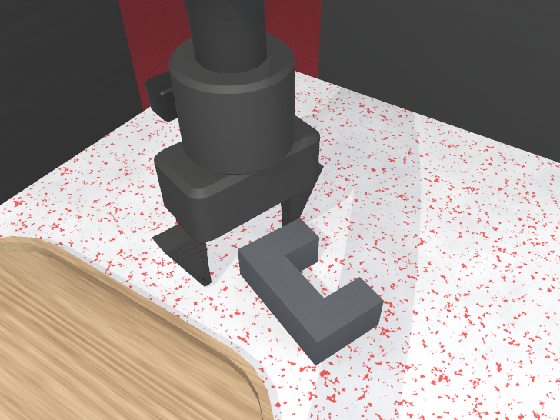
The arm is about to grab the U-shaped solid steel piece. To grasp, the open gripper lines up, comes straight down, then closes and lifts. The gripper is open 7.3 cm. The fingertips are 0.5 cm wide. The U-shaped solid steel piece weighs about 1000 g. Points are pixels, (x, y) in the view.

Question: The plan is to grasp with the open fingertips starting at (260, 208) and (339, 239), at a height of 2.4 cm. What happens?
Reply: It slips out as the fingers close.
